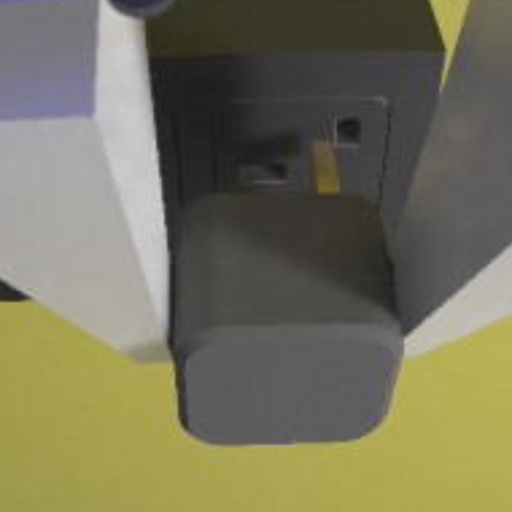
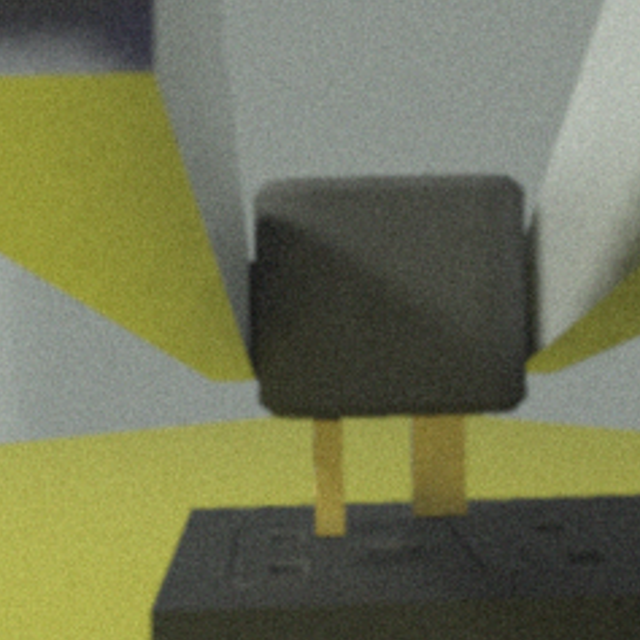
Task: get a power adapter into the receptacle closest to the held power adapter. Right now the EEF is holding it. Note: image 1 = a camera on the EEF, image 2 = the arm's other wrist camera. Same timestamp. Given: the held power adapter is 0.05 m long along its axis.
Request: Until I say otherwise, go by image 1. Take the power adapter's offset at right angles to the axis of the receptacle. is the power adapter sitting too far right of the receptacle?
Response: no
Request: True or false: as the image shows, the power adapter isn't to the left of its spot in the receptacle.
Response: False
